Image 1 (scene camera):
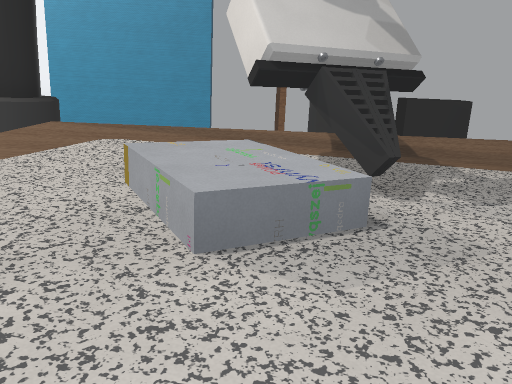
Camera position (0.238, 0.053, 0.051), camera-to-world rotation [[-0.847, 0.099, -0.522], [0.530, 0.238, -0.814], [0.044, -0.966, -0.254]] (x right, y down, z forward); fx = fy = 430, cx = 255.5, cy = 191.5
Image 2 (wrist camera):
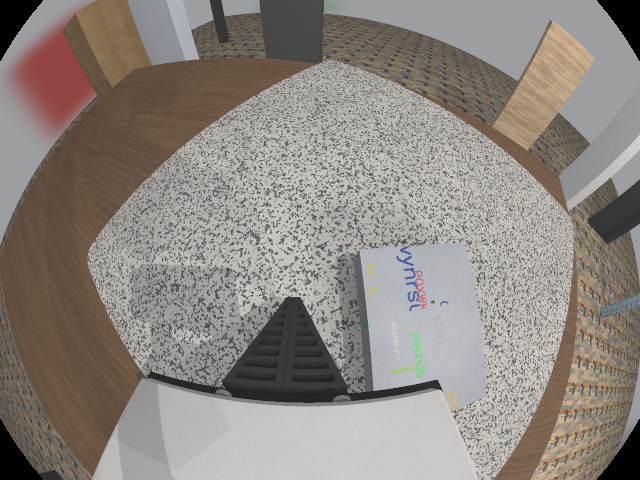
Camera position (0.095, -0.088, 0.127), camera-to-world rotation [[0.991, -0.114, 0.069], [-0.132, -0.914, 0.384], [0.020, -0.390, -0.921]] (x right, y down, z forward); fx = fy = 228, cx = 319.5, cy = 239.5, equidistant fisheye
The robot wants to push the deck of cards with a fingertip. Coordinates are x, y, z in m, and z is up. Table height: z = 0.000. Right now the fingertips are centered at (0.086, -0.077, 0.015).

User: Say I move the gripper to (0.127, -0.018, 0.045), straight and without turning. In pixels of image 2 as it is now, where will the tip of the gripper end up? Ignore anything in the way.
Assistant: (363, 165)

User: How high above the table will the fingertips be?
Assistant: 0.045 m

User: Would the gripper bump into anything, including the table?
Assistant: No.
